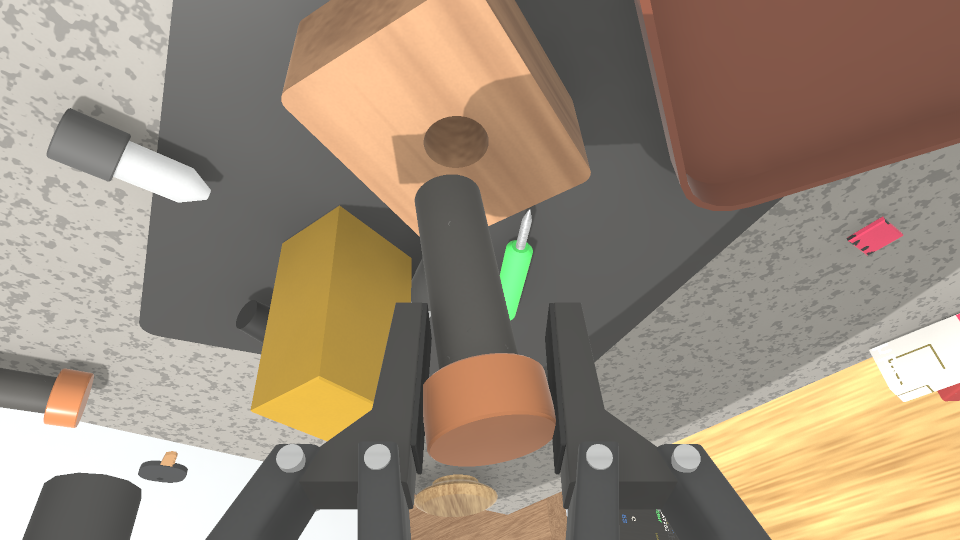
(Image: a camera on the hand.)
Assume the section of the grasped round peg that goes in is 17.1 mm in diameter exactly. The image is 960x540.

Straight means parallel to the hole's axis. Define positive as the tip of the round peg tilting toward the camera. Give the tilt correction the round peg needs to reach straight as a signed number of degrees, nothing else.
-3
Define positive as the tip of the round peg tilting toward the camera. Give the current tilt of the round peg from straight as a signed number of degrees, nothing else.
3
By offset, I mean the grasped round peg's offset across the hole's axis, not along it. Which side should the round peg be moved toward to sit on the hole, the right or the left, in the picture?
right
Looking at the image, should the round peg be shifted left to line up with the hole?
No
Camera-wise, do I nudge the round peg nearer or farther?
nearer
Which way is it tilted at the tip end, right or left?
left
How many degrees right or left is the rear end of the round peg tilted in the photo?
6° right.
